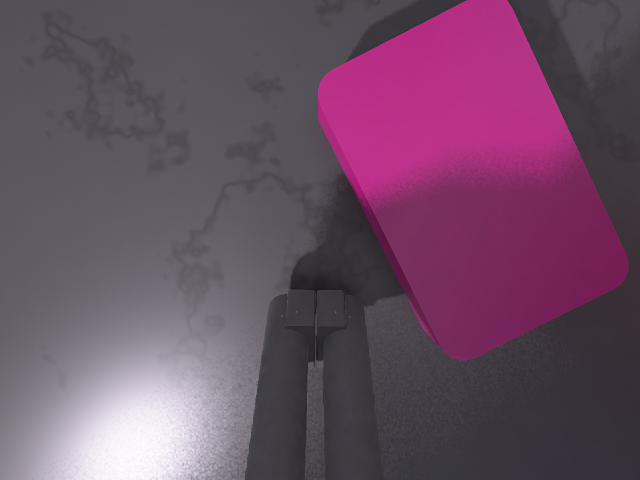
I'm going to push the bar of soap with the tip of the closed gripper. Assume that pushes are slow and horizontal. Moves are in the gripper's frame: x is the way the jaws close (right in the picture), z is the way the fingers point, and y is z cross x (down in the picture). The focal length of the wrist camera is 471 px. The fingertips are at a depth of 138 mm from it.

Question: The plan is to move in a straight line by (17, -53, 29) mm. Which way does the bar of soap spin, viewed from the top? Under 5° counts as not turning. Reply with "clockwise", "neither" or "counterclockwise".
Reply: clockwise
